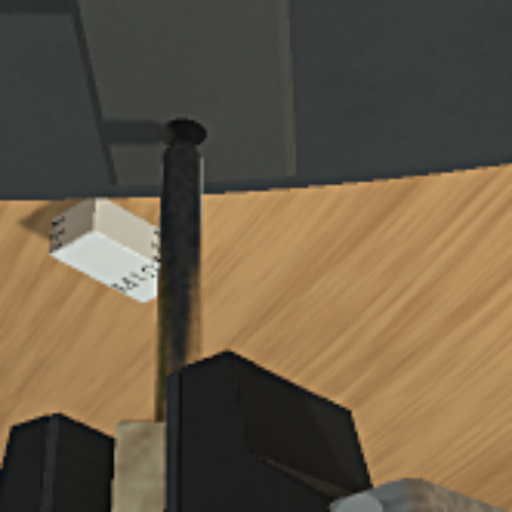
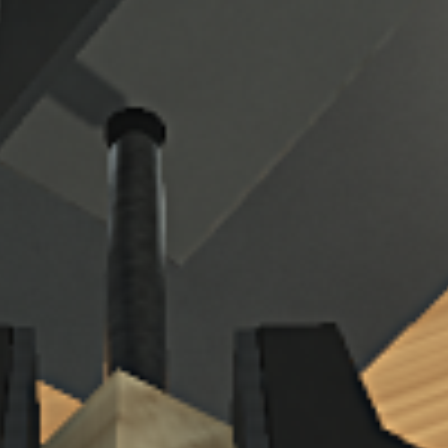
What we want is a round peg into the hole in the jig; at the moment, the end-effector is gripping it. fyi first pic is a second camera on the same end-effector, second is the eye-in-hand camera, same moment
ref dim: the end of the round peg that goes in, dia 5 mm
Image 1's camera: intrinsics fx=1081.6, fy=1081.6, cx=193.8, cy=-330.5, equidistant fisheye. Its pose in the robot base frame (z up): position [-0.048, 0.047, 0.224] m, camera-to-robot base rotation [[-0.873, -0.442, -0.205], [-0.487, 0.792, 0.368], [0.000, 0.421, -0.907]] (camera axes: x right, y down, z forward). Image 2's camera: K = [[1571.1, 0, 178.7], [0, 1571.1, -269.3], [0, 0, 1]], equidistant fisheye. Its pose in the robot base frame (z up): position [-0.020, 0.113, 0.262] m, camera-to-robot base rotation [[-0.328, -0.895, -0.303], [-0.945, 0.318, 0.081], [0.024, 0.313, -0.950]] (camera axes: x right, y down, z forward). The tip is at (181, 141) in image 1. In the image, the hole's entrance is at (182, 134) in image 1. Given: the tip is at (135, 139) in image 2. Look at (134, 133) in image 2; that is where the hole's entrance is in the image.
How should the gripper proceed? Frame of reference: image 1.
It's lined up and straight, so guide it straight in.
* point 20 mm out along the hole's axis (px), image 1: (181, 261)
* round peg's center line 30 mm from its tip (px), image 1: (179, 344)
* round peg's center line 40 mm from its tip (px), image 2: (135, 421)
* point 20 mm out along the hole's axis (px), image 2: (134, 256)
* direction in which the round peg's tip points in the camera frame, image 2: [-0.02, -0.31, 0.95]
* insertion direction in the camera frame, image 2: [-0.02, -0.31, 0.95]
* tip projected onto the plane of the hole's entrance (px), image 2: (135, 130)
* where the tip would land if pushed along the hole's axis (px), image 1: (181, 132)
